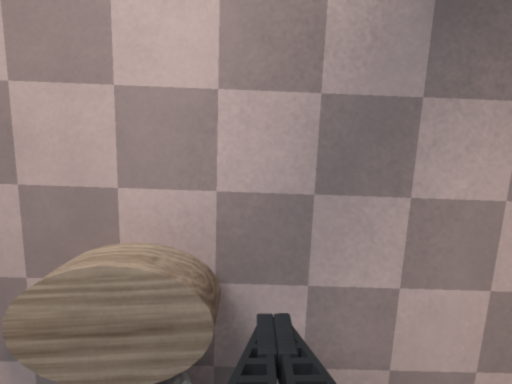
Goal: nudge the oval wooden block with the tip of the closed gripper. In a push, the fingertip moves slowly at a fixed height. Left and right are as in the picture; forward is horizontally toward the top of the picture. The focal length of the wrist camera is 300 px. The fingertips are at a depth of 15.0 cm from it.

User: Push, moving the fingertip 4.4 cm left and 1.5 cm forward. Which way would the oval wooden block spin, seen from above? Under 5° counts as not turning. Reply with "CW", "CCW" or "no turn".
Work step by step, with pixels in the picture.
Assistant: The push goes from (273, 326) to (184, 298).
In the picture, it goes mostly left.
The center of mass is at (123, 311). Projected to the push's height, it's at (116, 320).
The push's line passes above the center of mass.
Pushing left, above the center of mass, turns it counterclockwise.
Answer: CCW

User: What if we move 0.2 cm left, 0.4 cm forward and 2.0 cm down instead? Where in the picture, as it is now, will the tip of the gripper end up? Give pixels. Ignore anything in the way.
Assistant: (266, 298)

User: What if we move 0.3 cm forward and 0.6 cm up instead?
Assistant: (274, 328)

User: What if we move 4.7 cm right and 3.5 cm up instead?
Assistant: (401, 380)
